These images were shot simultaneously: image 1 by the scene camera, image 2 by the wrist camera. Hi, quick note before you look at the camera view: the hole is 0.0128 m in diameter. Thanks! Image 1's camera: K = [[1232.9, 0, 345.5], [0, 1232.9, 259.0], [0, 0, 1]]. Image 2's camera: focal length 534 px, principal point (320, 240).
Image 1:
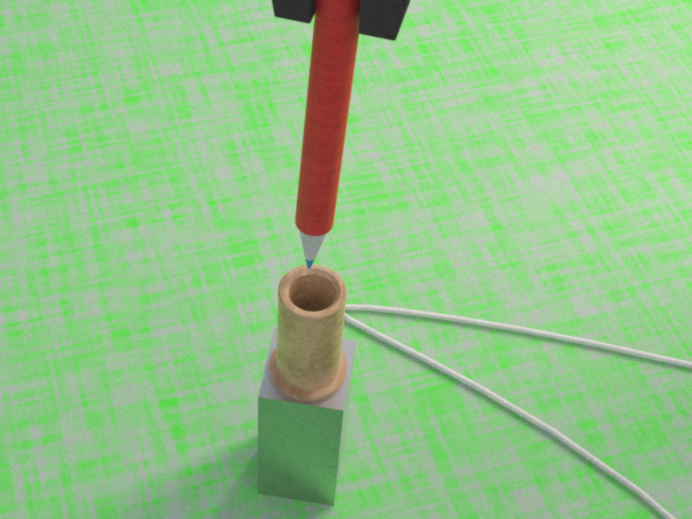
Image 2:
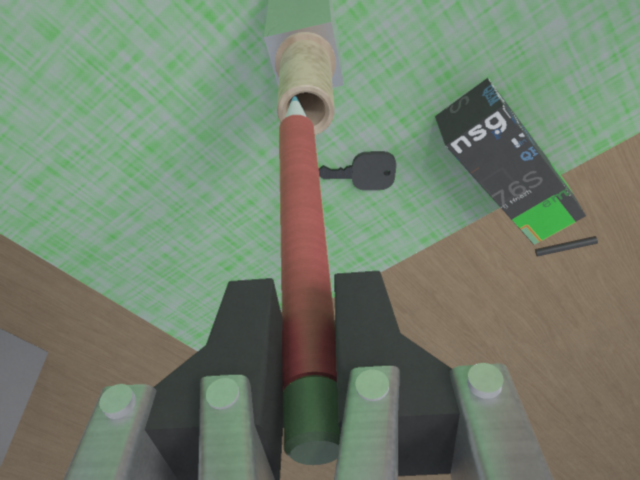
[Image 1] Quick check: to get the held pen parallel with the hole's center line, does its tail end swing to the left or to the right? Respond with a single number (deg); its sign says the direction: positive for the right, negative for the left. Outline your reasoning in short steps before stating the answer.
Leading end at (309, 267)
50 mm back along its center line: (324, 137)
If it were straight, that would be at (315, 134)
The difference has a component of 8.2 px to the right
At about 4.19 px/mm, that's 8.2 / 4.19 = 2.0 mm
Its tail end leans asin(2.0 / 50) = 2° that way, so its leading end points to the left
Answer: -2
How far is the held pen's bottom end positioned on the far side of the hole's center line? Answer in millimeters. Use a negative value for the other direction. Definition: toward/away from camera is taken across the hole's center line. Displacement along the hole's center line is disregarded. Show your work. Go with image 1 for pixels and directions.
Image 1: leading end at (309, 267), hole at (312, 290)
Image 2: leading end at (294, 97), hole at (305, 112)
Let g be the gap along the axis, d the offset away from image 1's camera, and s the offset to the right in image 1
s ≈ -1.3 mm
In image 1 it looks 6.1 mm out along the axis: 0.62 g + 0.79 d = 6.1
In image 2 it looks -4.4 mm out along the axis: 0.49 g - 0.82 d - 0.3 s = -4.4
Solving: g = 1.4 mm, d = 6.7 mm
Answer: 6.7
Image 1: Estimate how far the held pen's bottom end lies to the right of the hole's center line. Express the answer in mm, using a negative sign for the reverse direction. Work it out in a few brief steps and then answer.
Leading end at (309, 267), hole at (312, 290)
Gap along the axis ≈ 1.4 mm
Pushed straight in, it lands at (308, 270)
Its miss has a component of 4.8 px to the left
Scale that way ≈ 3.71 px/mm
Offset = 4.8 / 3.71 = 1.3 mm
Answer: -1.3
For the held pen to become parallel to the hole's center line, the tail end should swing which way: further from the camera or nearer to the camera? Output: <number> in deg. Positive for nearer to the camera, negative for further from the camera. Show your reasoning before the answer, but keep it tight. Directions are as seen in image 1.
Leading end at (309, 267)
50 mm back along its center line: (324, 137)
If it were straight, that would be at (315, 134)
The difference has a component of 1.6 px nearer to the camera
At about 2.95 px/mm, that's 1.6 / 2.95 = 0.5 mm
Its tail end leans asin(0.5 / 50) = 1° that way, so its leading end points further from the camera
Answer: -1
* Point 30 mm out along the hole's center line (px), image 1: (316, 215)
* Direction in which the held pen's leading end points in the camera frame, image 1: [-0.10, 0.63, 0.77]
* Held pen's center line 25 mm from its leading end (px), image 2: (297, 141)
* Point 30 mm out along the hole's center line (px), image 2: (306, 166)
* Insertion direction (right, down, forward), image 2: [-0.02, -0.68, 0.73]
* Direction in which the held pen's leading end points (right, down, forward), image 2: [-0.06, -0.68, 0.73]
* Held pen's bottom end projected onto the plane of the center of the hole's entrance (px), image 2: (294, 95)
